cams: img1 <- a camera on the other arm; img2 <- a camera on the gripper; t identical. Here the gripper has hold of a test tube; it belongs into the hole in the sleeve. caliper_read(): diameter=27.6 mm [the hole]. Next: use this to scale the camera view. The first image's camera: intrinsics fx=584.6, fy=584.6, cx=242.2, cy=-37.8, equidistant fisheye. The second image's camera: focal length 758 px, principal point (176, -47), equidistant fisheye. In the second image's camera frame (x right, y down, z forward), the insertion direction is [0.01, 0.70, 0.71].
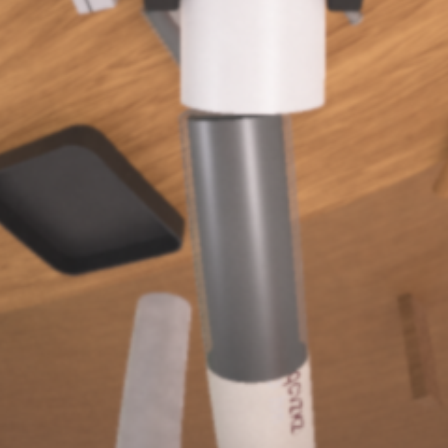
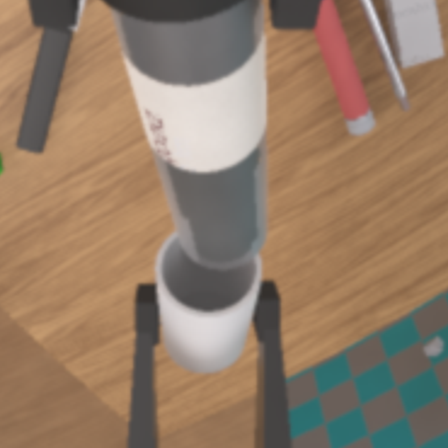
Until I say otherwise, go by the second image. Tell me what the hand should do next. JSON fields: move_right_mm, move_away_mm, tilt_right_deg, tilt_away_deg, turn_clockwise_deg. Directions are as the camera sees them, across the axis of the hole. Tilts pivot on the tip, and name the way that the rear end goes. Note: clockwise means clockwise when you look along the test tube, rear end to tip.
{"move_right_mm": -3.2, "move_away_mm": -11.4, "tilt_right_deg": 5, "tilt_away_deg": 3, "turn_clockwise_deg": 0}
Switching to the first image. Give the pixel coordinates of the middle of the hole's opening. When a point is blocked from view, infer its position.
(252, 100)
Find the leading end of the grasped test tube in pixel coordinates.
(233, 107)
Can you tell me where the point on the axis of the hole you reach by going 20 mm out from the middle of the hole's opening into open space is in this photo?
(251, 188)
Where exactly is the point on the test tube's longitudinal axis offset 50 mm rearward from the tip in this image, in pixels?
(251, 299)
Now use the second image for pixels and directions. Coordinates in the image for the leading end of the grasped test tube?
(223, 228)
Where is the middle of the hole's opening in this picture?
(208, 267)
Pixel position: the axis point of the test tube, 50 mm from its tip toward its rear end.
(211, 153)
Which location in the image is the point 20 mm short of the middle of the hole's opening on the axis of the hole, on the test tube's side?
(210, 241)
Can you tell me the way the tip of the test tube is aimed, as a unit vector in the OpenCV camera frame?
[0.11, 0.66, 0.74]
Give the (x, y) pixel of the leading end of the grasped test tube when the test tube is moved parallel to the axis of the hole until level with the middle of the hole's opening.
(222, 233)
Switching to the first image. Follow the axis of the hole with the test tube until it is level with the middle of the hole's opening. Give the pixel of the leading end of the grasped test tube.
(233, 92)
